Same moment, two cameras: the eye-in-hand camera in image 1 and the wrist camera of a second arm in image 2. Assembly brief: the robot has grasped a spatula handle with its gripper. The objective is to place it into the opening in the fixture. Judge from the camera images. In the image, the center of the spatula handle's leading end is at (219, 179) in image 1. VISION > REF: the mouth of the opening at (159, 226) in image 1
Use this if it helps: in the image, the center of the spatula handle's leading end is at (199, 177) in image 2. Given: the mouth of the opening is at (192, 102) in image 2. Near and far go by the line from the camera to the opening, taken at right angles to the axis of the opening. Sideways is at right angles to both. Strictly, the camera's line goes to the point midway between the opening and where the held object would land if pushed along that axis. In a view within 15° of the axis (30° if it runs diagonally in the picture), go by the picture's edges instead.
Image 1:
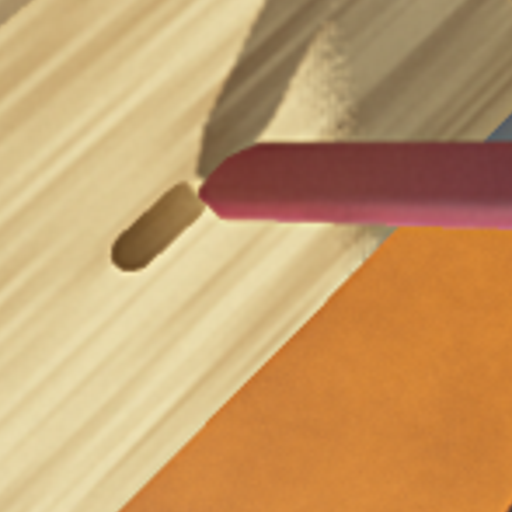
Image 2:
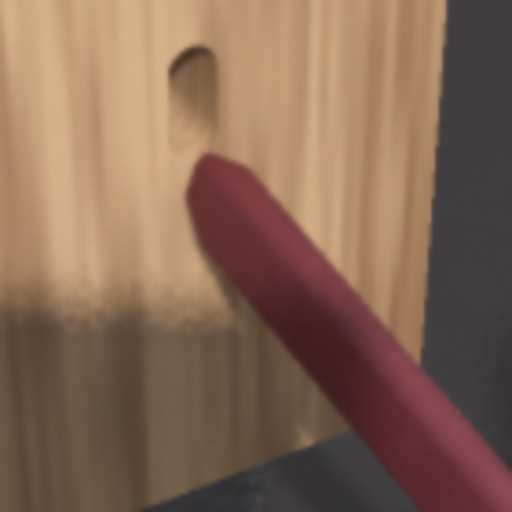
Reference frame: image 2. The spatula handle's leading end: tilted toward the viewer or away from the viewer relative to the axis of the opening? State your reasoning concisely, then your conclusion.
If it were straight, the spatula handle would be seen about 43° from end-on
It's seen about 60° from end-on
Its rear end leans 60 - 43 = 17° away from the viewer, so its leading end points toward the viewer
Answer: Toward

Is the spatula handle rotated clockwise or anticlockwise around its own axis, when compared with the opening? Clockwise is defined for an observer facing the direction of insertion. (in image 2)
Clockwise

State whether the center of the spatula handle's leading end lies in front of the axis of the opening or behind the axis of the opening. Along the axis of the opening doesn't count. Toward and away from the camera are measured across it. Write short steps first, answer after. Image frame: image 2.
Image 2: leading end at (199, 177), opening at (192, 102)
Image 1: leading end at (219, 179), opening at (159, 226)
Let g be the gap along the axis, d the offset away from image 2's camera, and s the offset downward in image 2
s ≈ 4.2 mm
In image 2 it looks 4.9 mm out along the axis: 0.66 g + 0.75 d - 0.01 s = 4.9
In image 1 it looks 1.9 mm out along the axis: 0.59 g - 0.33 d + 0.74 s = 1.9
Solving: g = 1.1 mm, d = 5.6 mm
Answer: Behind
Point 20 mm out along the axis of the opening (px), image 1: (278, 292)
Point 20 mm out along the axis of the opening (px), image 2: (311, 217)
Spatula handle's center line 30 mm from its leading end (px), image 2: (403, 418)
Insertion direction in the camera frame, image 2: [-0.54, -0.54, 0.64]
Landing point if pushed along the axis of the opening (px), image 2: (193, 171)
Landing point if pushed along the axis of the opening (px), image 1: (213, 176)
